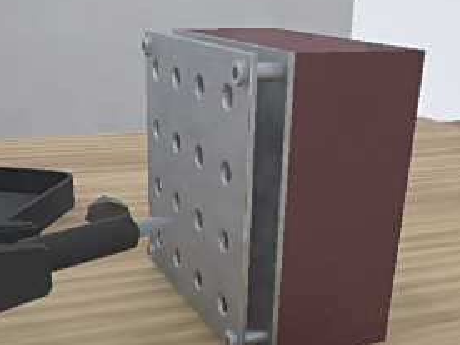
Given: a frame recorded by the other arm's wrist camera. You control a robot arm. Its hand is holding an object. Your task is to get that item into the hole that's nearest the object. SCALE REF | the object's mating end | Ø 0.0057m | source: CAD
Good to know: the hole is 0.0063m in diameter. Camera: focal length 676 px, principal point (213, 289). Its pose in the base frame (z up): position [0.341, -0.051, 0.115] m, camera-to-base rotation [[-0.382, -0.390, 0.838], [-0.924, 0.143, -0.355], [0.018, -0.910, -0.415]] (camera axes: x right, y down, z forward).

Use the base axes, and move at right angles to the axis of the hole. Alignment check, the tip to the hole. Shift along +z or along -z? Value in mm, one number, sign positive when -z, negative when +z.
2.1

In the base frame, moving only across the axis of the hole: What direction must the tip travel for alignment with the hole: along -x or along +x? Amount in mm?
+x, 2.9 mm

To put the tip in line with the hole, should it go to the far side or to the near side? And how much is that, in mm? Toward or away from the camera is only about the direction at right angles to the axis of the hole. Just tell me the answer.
far side, 3.4 mm

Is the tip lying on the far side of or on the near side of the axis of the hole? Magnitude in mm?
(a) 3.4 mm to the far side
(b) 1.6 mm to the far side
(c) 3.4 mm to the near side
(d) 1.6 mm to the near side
c

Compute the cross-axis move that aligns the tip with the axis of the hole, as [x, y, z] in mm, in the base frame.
[2.9, 0.0, -2.1]

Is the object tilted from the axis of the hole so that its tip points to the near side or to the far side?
far side

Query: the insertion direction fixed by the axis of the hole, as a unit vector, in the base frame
[0.00, -1.00, 0.00]

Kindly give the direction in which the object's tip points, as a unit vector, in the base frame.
[0.34, -0.94, 0.01]

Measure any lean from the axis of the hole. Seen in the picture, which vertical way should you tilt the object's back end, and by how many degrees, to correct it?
Up, 7°

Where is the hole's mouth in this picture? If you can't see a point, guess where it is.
(198, 220)

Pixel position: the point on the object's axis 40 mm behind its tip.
(68, 248)

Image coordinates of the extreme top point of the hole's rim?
(197, 210)

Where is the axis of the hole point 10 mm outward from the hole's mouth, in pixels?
(170, 223)

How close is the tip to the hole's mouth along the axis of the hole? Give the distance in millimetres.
10.5 mm

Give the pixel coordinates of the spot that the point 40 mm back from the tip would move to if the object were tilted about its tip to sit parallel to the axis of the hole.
(52, 233)

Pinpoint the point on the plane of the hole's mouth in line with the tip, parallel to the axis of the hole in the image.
(201, 216)
